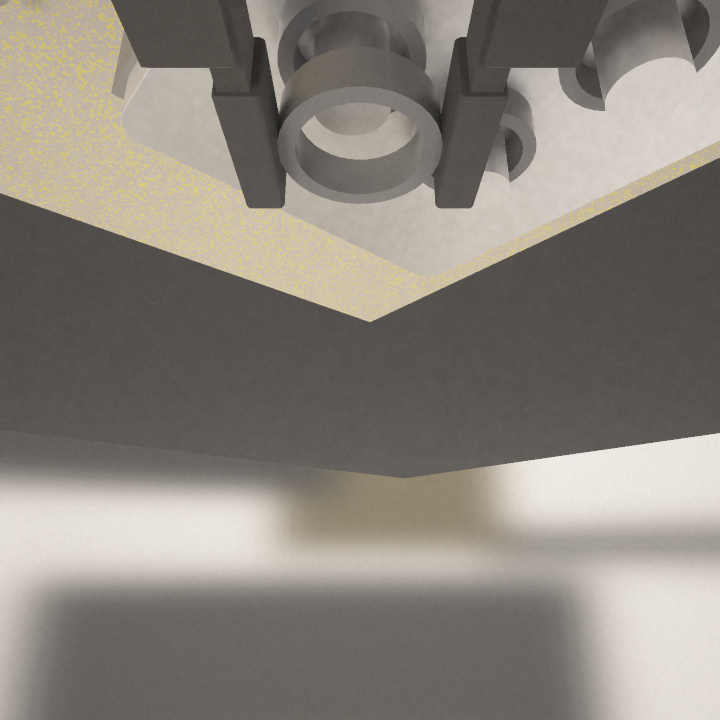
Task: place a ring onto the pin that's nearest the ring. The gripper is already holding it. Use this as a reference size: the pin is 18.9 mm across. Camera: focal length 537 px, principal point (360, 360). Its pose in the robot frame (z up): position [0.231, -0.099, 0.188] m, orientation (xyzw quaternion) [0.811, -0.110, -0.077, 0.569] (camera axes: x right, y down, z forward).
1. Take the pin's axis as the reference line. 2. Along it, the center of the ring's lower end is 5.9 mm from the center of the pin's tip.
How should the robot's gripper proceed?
It's lined up and straight, so push it straight on.
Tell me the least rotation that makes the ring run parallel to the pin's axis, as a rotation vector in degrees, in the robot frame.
[0, 0, 0]
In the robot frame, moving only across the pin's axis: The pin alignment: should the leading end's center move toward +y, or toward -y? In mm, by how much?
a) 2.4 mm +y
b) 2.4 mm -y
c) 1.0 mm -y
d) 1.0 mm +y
b
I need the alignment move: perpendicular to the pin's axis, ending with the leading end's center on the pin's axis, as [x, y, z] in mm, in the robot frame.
[-2.7, -2.4, 0.0]
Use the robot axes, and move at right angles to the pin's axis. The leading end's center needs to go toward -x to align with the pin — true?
yes
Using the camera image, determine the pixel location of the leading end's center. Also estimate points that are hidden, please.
(359, 116)
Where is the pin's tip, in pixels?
(351, 106)
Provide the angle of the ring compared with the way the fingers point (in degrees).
90°
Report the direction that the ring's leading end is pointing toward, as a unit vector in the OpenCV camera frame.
[0.00, -0.94, 0.34]
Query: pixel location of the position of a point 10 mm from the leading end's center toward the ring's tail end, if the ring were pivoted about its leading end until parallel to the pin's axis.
(359, 151)
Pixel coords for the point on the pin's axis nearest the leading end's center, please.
(351, 126)
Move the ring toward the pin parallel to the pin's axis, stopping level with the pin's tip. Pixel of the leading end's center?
(359, 96)
